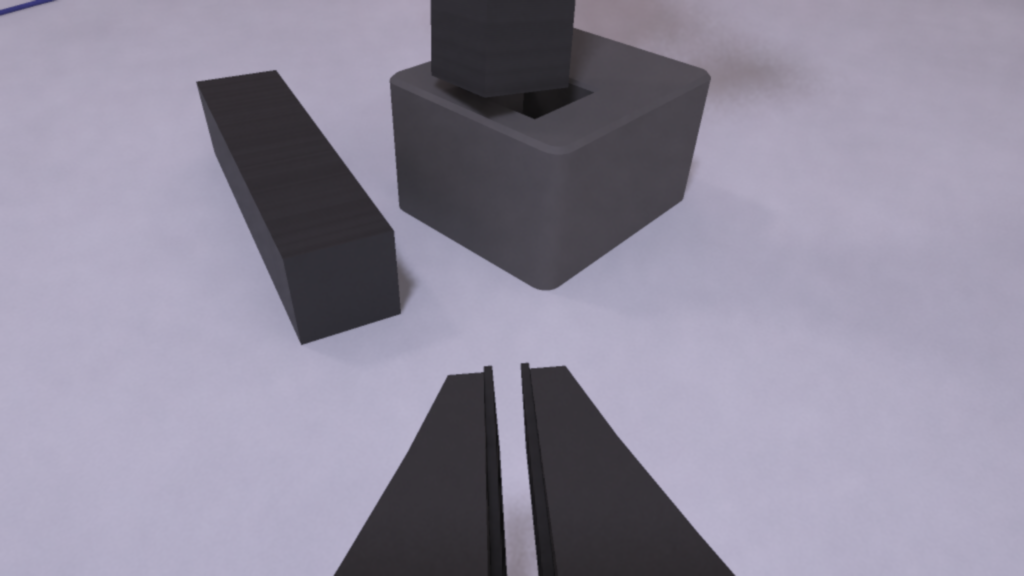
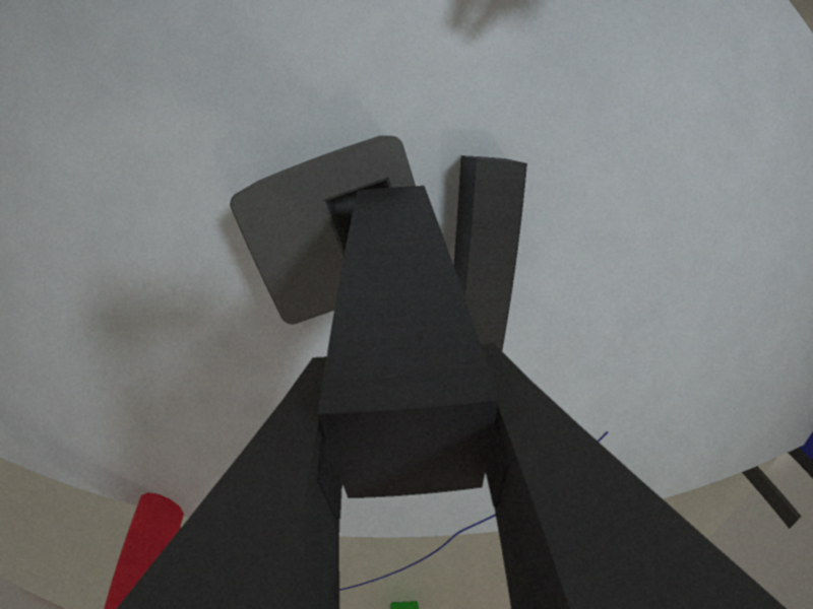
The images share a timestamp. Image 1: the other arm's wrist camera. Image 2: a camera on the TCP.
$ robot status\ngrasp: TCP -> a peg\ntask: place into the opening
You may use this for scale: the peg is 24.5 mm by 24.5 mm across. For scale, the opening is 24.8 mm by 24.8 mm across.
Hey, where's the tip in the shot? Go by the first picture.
[498, 81]

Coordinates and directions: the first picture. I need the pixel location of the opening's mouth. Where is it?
[529, 87]

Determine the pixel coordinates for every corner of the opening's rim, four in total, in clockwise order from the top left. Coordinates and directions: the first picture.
[461, 86], [525, 63], [596, 89], [534, 117]

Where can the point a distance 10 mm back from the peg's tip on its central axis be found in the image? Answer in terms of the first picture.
[500, 39]

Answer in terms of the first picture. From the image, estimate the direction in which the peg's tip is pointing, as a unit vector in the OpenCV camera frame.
[-0.05, 0.87, 0.49]

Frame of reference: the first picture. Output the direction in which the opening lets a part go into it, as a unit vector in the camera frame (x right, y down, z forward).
[-0.04, 0.78, 0.63]

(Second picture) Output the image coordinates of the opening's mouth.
[366, 220]

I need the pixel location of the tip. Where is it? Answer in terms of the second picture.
[393, 218]

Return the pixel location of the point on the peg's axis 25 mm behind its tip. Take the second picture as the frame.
[395, 245]

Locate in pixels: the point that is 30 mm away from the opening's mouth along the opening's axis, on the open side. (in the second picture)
[371, 241]

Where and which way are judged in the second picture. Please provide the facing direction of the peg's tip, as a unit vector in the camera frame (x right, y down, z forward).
[-0.06, -0.55, 0.83]

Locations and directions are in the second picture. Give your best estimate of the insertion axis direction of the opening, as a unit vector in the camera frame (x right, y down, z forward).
[-0.15, -0.43, 0.89]

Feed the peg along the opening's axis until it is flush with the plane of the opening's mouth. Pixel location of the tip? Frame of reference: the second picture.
[392, 216]

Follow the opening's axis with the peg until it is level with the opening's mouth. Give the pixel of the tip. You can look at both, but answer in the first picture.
[498, 96]

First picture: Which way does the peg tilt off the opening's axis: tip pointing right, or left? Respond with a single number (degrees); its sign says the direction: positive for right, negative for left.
0

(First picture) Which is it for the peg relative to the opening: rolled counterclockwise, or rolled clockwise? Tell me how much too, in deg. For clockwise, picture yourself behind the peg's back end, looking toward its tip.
13° clockwise

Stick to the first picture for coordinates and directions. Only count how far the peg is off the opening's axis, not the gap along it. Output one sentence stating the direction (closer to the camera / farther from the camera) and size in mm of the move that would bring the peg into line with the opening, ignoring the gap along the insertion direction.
Move it 6.3 mm farther from the camera.

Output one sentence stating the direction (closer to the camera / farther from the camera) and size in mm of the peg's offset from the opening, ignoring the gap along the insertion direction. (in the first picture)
The peg is 6.3 mm closer to the camera.

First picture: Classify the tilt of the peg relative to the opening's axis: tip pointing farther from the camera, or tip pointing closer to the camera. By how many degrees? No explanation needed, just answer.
9° closer

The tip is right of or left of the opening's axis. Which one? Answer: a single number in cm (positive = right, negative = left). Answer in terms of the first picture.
-0.78

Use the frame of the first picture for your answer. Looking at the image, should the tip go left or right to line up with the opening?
right

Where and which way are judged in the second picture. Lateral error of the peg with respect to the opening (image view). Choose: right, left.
Right

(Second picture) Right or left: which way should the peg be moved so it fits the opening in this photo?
left
